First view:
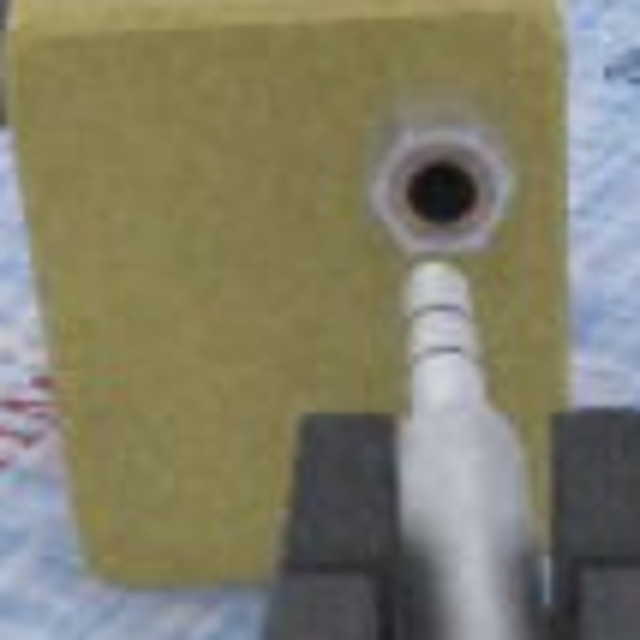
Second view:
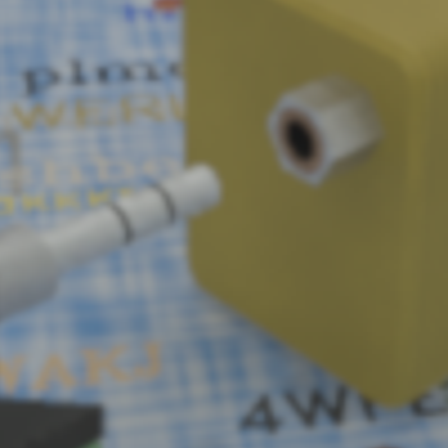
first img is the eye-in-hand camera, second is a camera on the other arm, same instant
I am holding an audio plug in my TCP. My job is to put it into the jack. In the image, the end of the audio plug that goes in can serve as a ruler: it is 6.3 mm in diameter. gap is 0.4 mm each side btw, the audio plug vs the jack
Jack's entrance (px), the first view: (442, 192)
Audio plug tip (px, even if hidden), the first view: (434, 288)
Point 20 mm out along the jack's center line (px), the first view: (457, 290)
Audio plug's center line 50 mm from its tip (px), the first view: (473, 597)
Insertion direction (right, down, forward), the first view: [-0.11, -0.61, 0.78]
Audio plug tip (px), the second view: (210, 183)
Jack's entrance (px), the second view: (300, 140)
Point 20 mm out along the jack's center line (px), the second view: (195, 187)
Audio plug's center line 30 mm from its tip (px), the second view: (33, 260)
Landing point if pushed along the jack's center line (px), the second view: (291, 147)
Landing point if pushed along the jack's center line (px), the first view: (423, 212)
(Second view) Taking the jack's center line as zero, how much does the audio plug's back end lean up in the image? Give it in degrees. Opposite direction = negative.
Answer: +1
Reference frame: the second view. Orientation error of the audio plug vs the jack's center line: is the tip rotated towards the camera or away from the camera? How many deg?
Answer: 0 deg
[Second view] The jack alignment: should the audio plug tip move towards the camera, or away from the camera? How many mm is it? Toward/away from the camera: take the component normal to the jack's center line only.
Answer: Towards, 2.8 mm
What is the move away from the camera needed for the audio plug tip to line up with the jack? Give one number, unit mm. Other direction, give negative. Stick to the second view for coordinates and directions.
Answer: -2.8
